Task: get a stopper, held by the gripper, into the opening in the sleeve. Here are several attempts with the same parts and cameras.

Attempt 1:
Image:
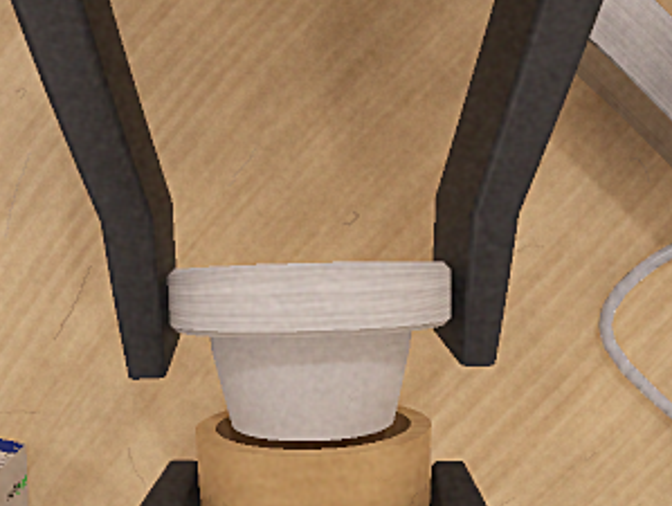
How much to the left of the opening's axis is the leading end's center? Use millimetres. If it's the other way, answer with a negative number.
0.0
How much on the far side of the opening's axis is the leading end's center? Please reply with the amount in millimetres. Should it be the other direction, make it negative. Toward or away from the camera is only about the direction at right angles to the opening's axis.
0.0

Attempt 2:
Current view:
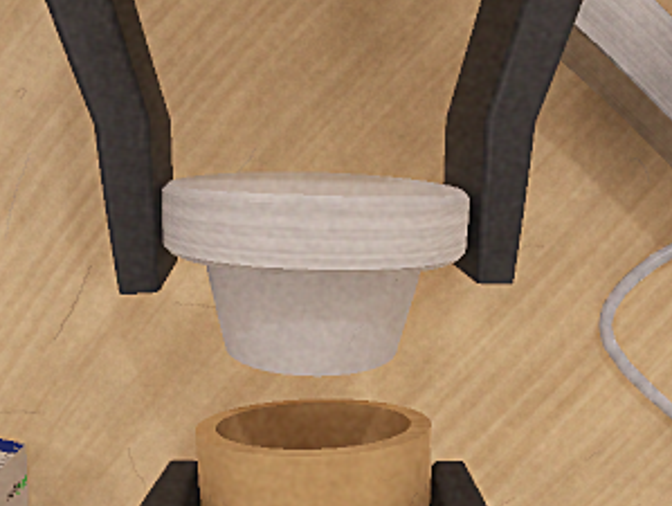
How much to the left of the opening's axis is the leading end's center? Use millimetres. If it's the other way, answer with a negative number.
0.0
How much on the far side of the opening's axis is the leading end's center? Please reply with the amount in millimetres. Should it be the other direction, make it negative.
-3.3

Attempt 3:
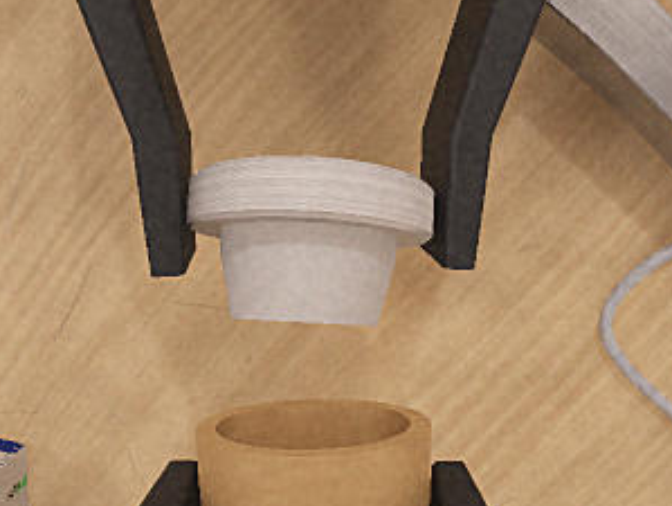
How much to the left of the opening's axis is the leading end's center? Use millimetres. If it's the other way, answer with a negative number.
1.1
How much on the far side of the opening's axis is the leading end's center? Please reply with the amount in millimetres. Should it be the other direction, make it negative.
15.0

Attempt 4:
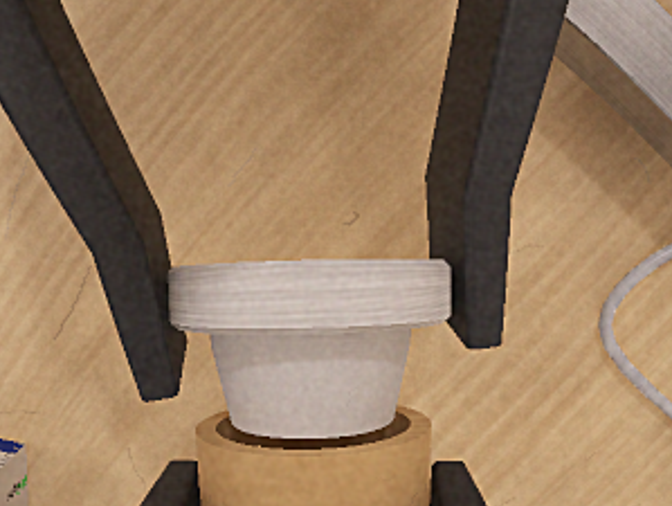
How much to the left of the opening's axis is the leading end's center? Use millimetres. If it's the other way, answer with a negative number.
0.1
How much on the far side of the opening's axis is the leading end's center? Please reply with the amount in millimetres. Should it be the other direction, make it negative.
0.0

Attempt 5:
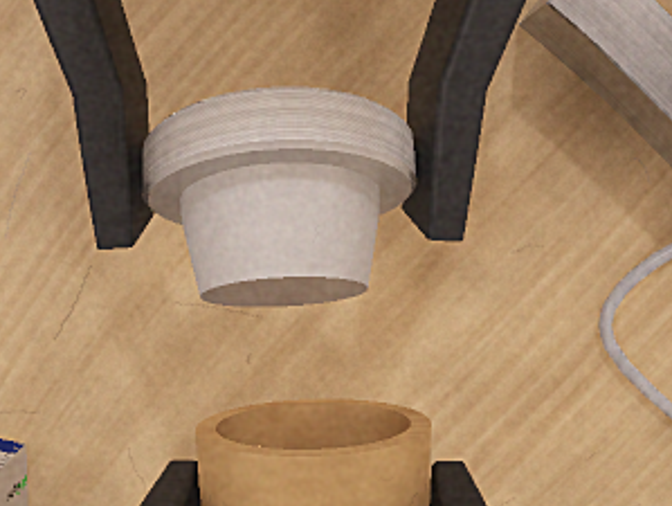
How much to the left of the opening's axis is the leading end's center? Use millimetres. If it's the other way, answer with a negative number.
4.3
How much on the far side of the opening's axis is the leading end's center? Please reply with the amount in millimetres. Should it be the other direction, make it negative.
-0.4

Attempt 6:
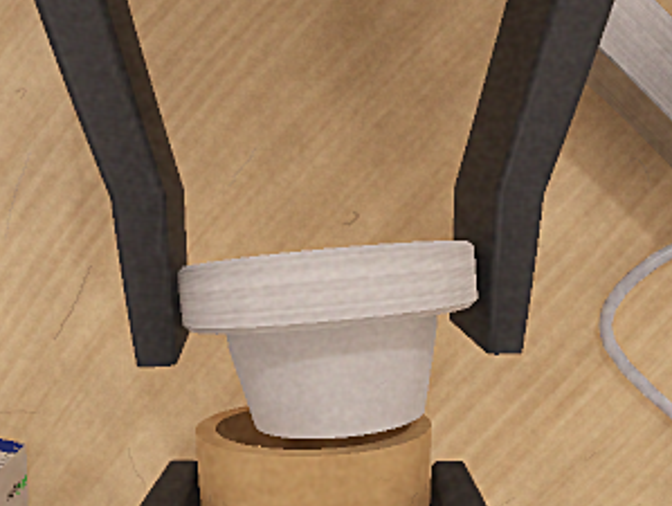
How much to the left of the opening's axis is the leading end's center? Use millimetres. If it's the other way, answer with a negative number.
-4.6
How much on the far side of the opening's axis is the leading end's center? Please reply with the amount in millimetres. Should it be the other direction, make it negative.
-5.1

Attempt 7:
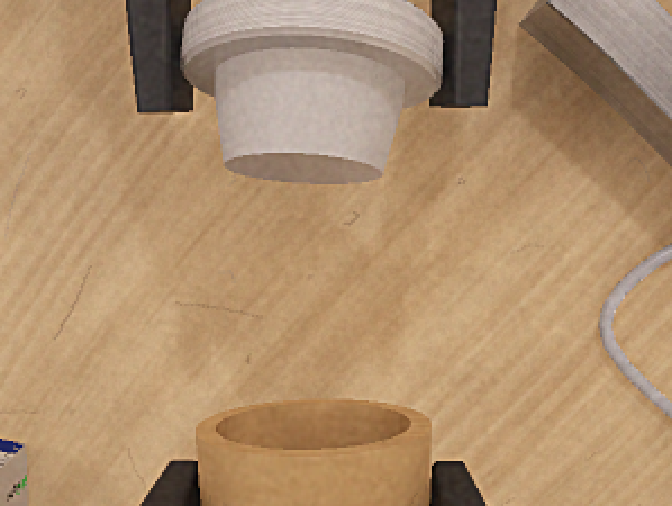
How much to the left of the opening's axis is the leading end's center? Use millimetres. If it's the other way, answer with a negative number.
0.7
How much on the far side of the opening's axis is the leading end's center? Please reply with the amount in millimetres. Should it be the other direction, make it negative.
6.3

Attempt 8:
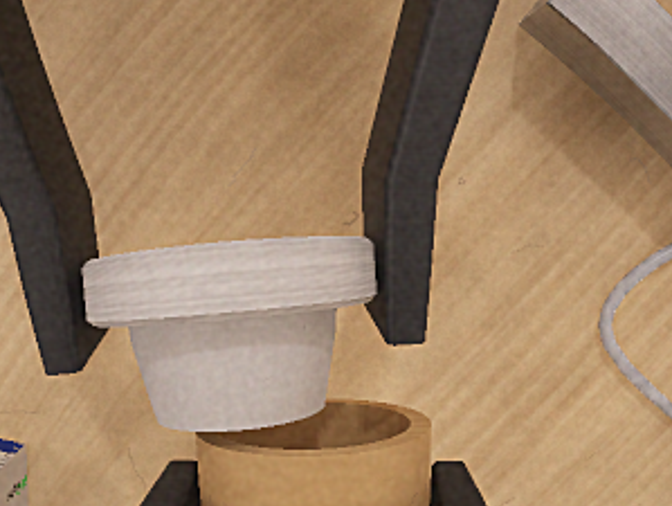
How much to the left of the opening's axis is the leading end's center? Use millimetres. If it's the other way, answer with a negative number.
12.3
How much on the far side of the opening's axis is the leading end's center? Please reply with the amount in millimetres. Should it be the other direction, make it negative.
-3.5
